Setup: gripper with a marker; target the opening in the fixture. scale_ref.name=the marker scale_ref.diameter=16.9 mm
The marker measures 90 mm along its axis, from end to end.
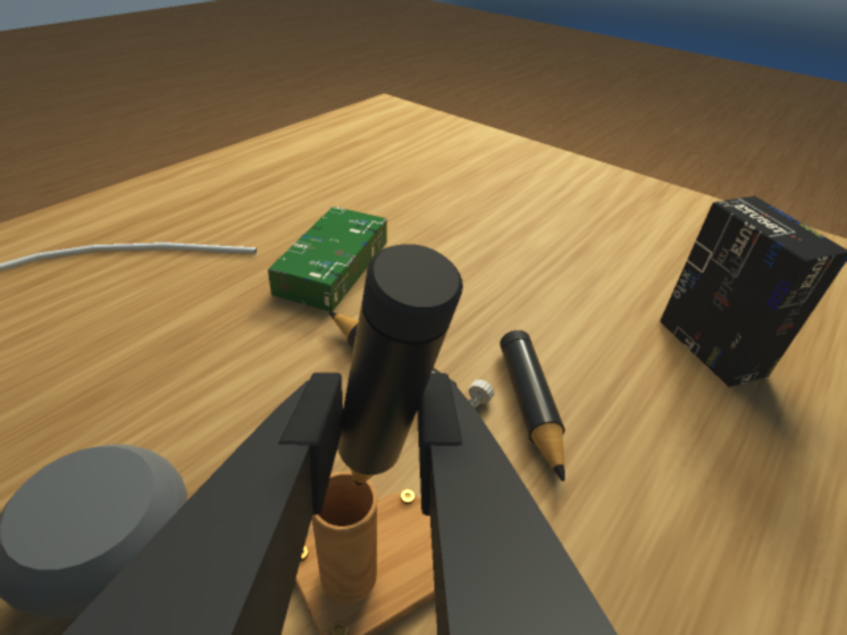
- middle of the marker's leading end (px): [358, 483]
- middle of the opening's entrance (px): [343, 499]
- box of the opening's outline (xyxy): [313, 474, 373, 526]
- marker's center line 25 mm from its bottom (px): [369, 445]
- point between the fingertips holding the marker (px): [380, 401]
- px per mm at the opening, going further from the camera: 2.9
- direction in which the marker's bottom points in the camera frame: [-0.18, 0.61, 0.77]
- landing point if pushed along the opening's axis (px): [359, 499]

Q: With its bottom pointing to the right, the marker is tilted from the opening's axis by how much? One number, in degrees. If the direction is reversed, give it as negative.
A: -7

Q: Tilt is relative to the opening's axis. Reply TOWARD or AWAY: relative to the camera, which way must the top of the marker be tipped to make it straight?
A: AWAY
